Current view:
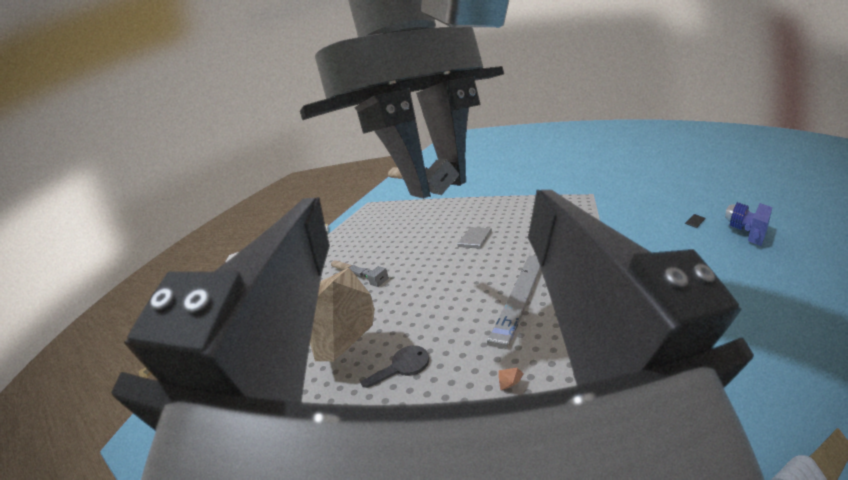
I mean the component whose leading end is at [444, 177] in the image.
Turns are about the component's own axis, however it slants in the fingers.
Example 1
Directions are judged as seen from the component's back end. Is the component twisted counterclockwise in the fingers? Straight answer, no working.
no
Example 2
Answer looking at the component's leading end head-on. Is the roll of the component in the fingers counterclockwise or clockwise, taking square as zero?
counterclockwise
